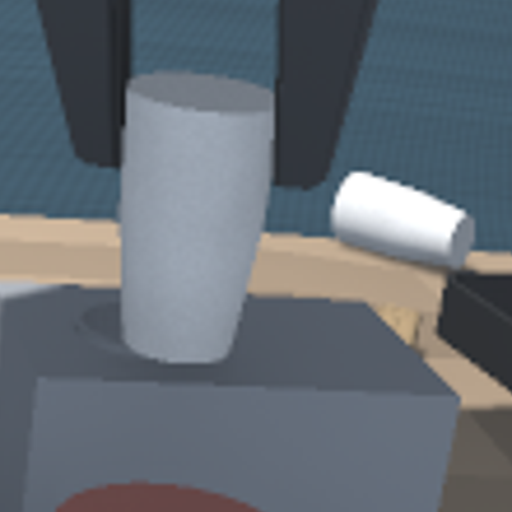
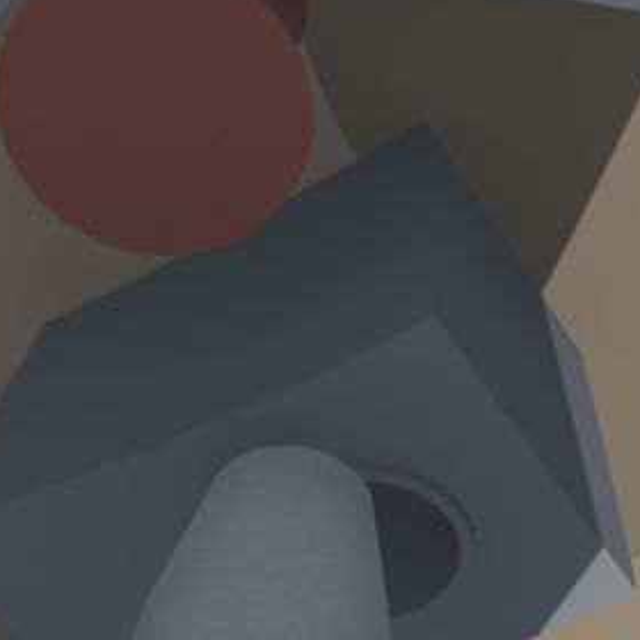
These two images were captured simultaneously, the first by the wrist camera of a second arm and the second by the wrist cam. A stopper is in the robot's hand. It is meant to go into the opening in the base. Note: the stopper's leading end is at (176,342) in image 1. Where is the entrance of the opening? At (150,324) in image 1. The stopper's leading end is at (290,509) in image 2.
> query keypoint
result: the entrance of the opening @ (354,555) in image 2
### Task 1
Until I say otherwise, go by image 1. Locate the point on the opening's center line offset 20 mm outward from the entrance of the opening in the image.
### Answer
(165,205)
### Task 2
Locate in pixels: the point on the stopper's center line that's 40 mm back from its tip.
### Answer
(205,94)
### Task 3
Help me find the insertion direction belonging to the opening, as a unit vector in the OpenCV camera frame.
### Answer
[-0.07, 0.91, 0.41]
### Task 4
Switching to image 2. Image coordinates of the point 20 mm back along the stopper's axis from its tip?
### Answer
(265,636)
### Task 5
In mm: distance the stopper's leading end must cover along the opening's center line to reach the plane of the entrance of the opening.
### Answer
0.7 mm
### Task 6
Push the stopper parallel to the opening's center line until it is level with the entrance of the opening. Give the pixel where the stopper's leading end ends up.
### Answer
(290,505)
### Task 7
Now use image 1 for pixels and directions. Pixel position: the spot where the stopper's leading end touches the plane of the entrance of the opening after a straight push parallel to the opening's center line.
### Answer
(175,345)
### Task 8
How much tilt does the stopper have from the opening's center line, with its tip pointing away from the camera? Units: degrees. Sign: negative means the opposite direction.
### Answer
3.3
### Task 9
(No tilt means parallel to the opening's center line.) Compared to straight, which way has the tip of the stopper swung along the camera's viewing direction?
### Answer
Away from the camera
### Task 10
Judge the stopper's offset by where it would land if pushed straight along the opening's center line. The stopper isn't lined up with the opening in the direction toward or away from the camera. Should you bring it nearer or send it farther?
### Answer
Farther
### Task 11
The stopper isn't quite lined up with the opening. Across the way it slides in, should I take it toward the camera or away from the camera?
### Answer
away
